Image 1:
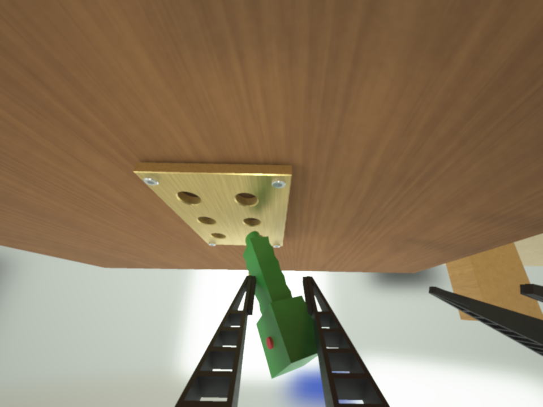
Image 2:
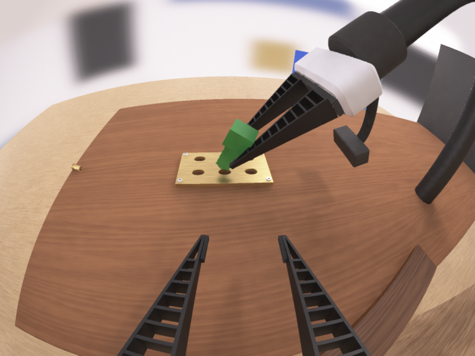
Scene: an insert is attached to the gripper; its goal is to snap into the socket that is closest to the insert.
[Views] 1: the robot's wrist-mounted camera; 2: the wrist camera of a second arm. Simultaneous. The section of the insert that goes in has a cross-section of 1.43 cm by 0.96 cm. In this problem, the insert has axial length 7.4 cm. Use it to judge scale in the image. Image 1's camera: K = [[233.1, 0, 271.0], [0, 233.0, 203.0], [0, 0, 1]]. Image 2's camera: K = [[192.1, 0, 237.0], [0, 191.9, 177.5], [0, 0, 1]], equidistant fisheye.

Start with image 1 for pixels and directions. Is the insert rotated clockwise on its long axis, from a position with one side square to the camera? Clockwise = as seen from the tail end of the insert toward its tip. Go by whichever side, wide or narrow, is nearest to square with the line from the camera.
yes
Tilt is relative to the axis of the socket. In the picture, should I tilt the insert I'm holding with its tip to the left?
No
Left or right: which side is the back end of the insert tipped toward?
Right
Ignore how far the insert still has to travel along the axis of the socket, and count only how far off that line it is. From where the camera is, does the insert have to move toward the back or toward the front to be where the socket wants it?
front
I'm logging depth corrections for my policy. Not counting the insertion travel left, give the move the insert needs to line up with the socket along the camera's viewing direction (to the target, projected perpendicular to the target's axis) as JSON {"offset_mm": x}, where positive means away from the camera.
{"offset_mm": -3}
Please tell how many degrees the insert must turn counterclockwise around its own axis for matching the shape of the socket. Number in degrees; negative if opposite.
22
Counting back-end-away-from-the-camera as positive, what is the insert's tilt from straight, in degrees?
-20 degrees
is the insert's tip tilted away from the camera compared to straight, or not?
yes
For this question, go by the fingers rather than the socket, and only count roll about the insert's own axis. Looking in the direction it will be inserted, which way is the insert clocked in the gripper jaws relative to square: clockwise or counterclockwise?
Clockwise
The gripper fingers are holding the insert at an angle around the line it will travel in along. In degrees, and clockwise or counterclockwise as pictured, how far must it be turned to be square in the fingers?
19 degrees, counterclockwise
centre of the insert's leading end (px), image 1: [252, 237]
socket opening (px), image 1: [252, 222]
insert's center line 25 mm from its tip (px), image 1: [264, 270]
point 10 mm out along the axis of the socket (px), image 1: [251, 237]
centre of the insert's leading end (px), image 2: [222, 166]
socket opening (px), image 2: [224, 171]
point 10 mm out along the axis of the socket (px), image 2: [224, 165]
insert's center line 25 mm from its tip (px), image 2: [228, 156]
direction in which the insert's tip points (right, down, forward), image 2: [-0.36, 0.42, 0.83]
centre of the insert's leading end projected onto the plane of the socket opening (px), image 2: [222, 171]
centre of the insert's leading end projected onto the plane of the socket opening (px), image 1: [253, 224]
